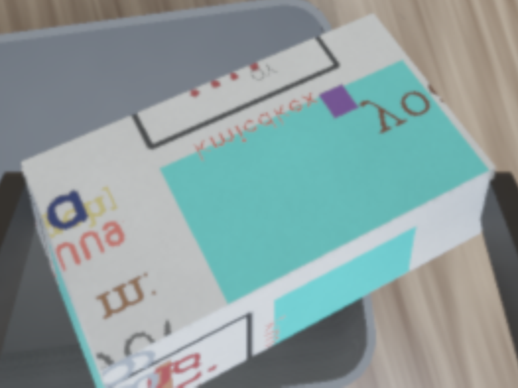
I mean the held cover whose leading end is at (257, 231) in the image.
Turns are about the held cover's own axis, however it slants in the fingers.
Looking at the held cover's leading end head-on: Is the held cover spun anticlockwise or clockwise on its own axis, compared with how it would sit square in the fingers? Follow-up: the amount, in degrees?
Clockwise, 28°

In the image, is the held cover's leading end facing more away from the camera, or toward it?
Away
